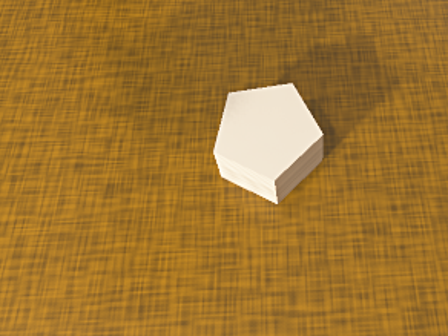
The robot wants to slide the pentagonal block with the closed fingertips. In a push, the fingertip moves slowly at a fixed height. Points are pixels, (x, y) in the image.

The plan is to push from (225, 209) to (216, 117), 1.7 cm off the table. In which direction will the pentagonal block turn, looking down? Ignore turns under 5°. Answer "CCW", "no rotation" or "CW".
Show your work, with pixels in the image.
In the image, it goes mostly up.
The center of mass is at (268, 140).
The push's line passes left of the center of mass.
Pushing up, left of the center of mass, turns it clockwise.
Answer: CW
